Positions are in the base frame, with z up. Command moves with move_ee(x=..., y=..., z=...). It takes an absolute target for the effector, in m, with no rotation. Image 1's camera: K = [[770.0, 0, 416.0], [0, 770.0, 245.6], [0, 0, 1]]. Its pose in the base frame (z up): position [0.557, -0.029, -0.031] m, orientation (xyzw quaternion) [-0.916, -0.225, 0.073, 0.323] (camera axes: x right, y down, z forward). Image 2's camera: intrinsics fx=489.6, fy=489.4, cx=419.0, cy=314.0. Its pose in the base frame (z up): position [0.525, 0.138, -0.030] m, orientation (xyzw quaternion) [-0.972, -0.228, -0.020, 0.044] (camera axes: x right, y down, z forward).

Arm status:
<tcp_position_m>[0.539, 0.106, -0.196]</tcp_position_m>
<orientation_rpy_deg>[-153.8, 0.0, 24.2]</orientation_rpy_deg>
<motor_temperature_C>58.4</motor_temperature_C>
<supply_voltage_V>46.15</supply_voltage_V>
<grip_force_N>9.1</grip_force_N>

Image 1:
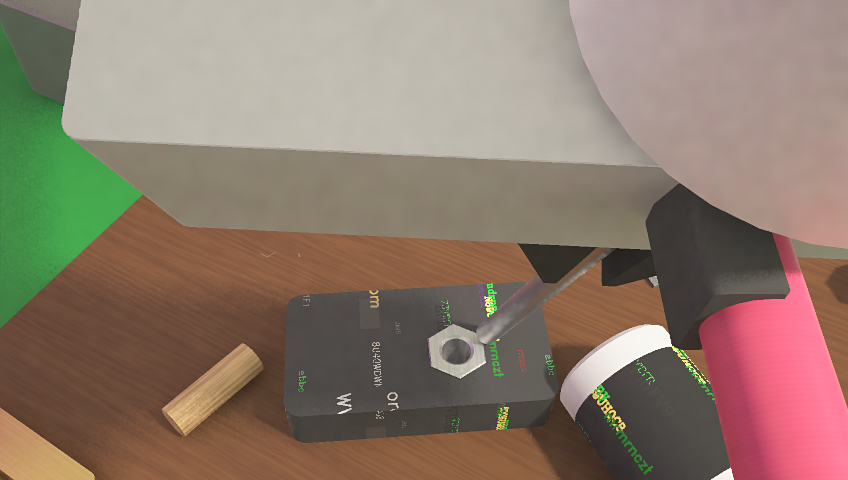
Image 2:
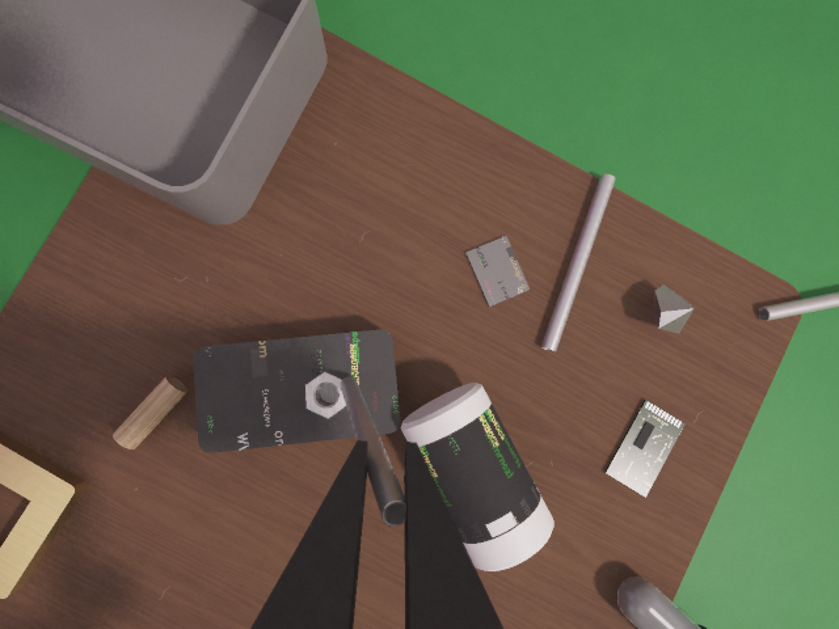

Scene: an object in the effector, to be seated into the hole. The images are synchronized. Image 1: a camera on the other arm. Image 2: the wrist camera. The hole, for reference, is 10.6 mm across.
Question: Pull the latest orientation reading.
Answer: [-153.8, 0.0, 24.2]

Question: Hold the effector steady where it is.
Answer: move_ee(x=0.539, y=0.106, z=-0.196)
